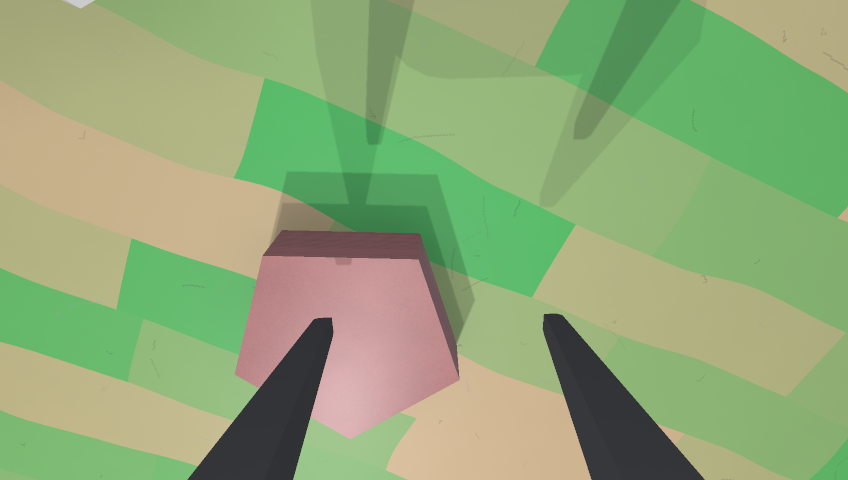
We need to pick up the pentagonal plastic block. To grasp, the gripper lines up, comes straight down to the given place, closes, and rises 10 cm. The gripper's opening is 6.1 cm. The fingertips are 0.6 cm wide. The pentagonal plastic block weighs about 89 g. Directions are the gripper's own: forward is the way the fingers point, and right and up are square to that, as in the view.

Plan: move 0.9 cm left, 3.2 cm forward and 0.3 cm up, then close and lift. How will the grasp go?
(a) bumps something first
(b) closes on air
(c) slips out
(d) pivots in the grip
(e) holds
a
